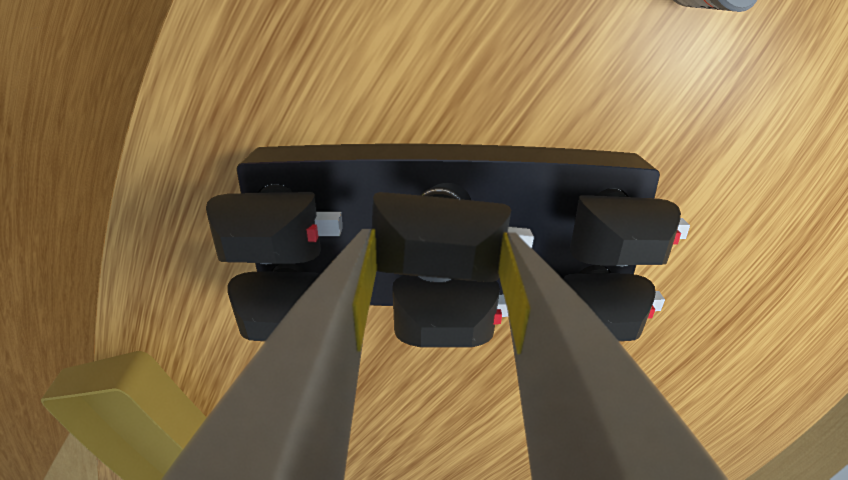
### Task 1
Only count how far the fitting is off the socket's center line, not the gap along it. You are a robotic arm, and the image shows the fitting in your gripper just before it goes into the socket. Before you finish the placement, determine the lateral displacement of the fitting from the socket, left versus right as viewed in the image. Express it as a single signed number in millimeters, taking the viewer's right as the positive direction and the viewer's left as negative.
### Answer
-3 mm
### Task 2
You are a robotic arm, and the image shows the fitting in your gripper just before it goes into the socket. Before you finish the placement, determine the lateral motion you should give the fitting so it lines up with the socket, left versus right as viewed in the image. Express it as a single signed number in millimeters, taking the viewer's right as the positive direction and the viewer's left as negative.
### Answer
+3 mm
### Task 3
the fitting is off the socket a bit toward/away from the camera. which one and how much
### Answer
toward, 5 mm
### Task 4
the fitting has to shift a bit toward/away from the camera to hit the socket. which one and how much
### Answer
away, 5 mm
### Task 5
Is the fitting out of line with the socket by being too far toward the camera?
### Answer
Yes
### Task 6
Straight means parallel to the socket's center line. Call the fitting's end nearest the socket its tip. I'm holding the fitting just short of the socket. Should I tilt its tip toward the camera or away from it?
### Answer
Toward the camera.
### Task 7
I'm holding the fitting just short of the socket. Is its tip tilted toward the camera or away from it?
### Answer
Away from the camera.
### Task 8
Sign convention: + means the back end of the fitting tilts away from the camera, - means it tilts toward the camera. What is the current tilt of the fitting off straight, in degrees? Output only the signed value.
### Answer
-7
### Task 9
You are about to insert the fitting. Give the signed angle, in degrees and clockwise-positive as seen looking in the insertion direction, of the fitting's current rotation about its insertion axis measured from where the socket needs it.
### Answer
+4°
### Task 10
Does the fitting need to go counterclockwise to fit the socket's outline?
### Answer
Yes
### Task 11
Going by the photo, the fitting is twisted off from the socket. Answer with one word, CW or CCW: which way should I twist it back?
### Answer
CCW
